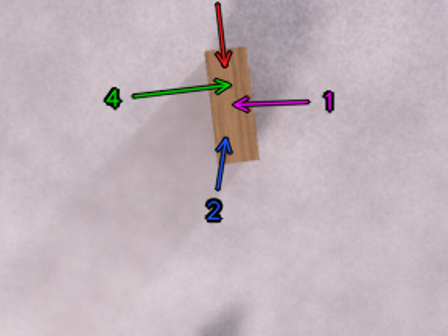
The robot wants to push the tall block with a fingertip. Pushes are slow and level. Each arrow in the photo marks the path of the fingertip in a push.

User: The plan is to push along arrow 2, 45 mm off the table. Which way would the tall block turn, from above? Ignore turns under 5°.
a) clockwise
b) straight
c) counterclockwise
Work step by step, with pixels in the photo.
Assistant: The push goes from [217, 189] to [225, 139].
In the photo, it goes mostly up.
The center of mass is at [231, 103].
The push's line passes through the center of mass.
Pushing up, through the center of mass, slides it with almost no turn.
Answer: b
